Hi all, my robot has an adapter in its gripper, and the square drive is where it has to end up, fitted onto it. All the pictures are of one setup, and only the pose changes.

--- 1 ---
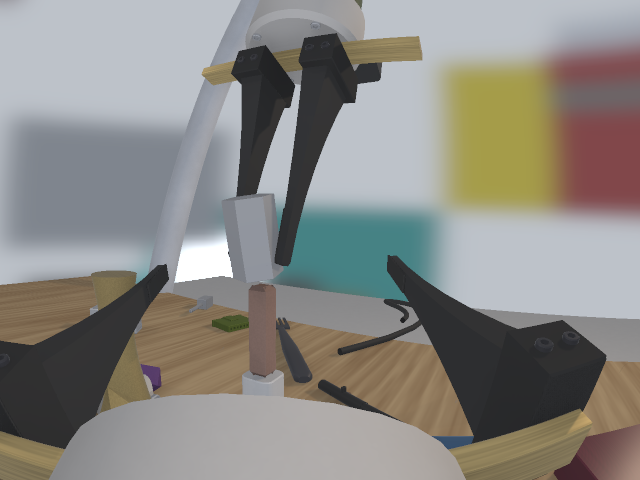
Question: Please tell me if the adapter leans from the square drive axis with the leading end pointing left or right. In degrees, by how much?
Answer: 9° right
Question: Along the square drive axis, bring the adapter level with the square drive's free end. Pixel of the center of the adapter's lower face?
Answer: [258, 286]

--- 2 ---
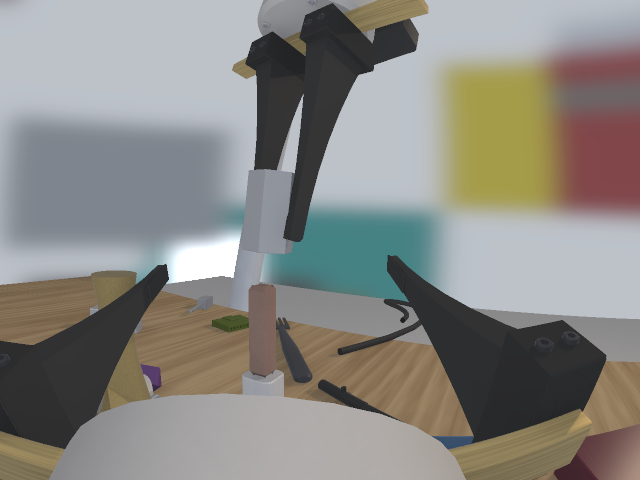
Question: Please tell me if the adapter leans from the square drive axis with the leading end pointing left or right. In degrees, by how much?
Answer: 3° left
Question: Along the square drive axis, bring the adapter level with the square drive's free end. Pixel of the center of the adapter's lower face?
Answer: [266, 285]
